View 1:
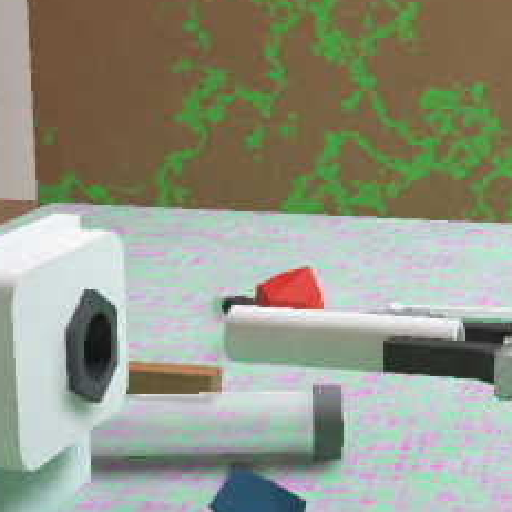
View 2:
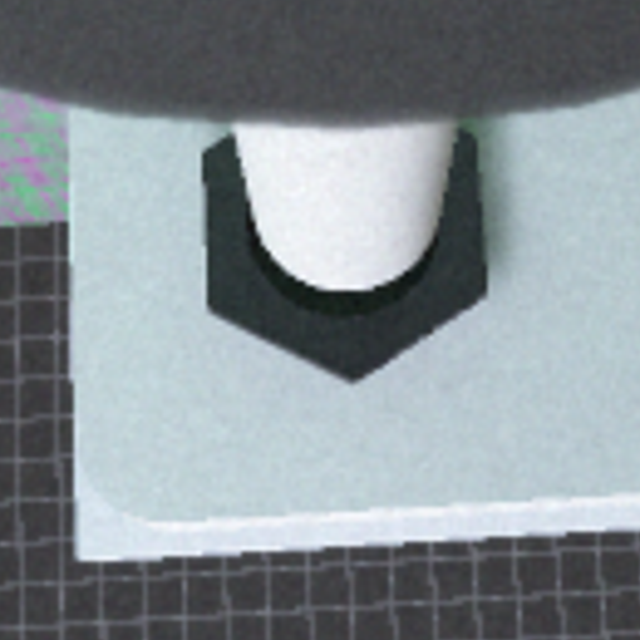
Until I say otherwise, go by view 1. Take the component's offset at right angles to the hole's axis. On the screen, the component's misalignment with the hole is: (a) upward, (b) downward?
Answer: (a) upward
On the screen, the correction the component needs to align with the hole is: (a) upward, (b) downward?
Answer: (b) downward
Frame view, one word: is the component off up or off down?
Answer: up
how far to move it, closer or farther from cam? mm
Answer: farther, 3 mm
